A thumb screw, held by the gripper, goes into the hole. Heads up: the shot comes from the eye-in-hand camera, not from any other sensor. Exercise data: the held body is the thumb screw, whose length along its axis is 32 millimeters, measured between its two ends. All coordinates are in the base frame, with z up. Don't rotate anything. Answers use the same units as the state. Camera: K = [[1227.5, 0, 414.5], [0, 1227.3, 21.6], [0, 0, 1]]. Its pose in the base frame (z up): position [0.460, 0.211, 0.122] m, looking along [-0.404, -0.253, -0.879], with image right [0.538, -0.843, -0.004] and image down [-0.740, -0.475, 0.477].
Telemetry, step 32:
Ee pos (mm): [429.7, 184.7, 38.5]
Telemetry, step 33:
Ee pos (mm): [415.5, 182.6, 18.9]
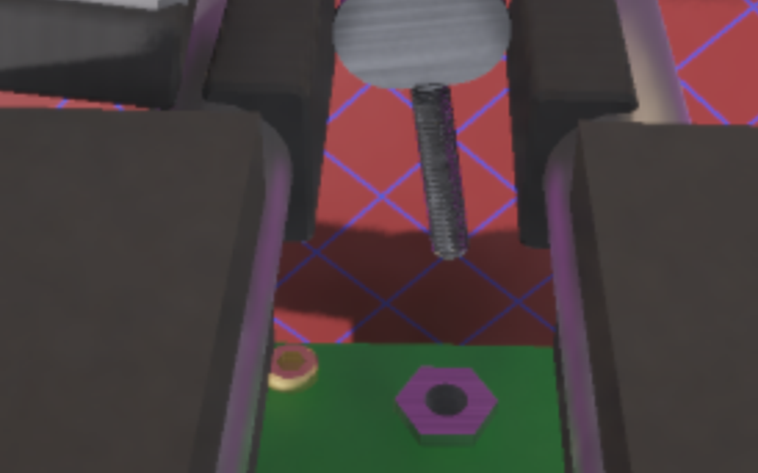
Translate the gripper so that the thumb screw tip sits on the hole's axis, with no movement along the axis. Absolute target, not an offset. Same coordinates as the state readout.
[415.5, 182.6, 22.7]
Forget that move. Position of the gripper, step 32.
[429.7, 184.7, 38.5]
